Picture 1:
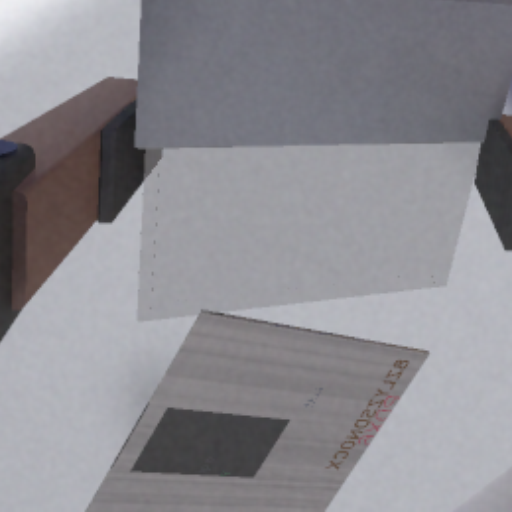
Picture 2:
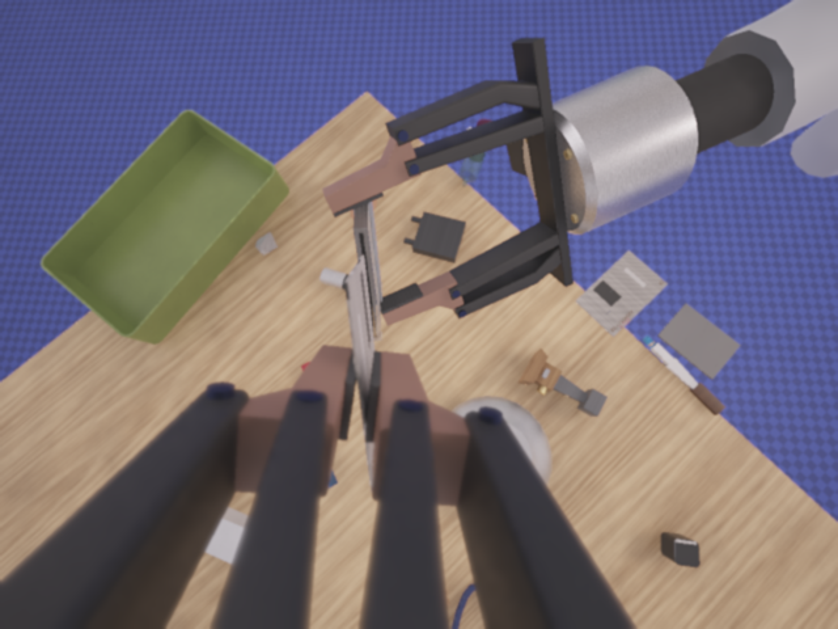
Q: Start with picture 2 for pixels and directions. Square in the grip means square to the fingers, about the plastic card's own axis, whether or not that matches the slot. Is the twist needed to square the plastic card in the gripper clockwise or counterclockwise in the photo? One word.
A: clockwise
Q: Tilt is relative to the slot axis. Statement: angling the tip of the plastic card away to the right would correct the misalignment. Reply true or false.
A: false
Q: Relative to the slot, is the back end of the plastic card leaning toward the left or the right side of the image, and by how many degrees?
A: Toward the left side, 2 degrees
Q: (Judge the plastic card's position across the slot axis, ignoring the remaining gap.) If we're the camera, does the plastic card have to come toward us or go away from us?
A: toward us
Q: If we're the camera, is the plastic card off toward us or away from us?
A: away from us
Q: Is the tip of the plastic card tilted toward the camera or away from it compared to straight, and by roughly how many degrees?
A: Away from the camera, 21°
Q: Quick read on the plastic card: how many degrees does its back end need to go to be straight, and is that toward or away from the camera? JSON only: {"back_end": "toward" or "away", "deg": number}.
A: {"back_end": "away", "deg": 21}
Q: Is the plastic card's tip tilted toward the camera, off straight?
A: No.
